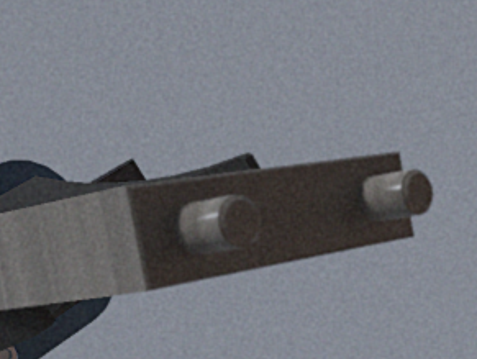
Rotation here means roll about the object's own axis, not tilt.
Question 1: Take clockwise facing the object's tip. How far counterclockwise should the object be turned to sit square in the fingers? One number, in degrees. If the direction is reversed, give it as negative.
20
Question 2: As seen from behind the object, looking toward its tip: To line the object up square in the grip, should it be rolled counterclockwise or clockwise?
clockwise
